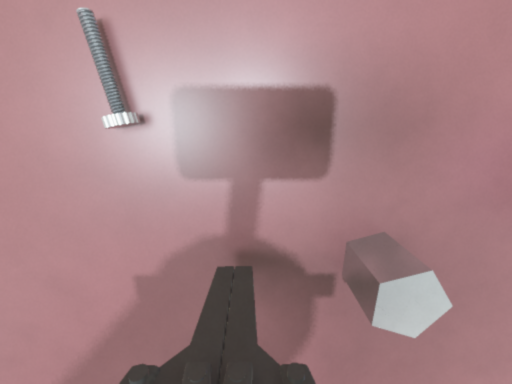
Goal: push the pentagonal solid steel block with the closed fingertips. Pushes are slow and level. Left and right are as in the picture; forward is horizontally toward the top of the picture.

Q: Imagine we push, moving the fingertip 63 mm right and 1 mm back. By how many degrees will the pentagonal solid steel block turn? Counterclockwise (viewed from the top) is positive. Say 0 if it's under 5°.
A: 0
